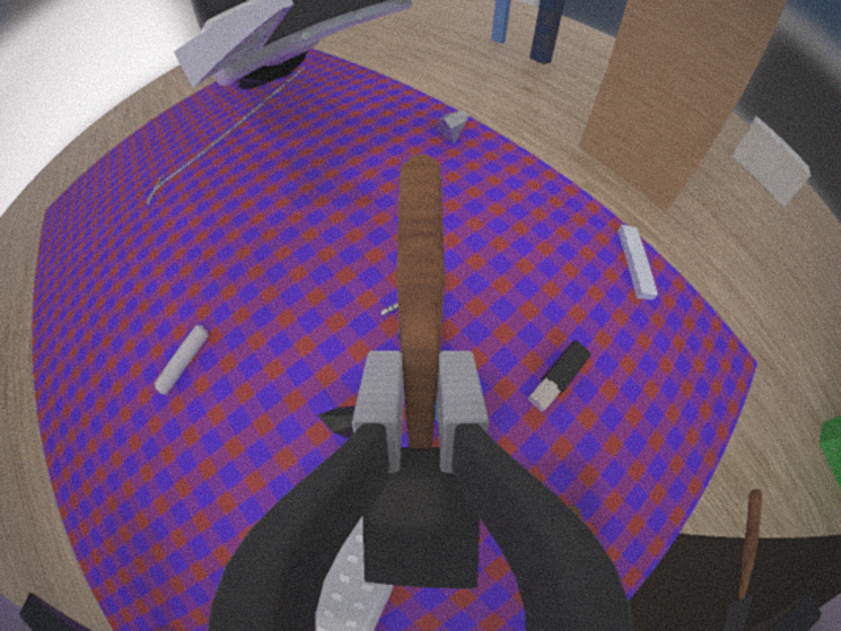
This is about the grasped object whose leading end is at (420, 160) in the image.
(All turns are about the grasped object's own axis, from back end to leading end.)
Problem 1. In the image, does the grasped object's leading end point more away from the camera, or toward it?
Away
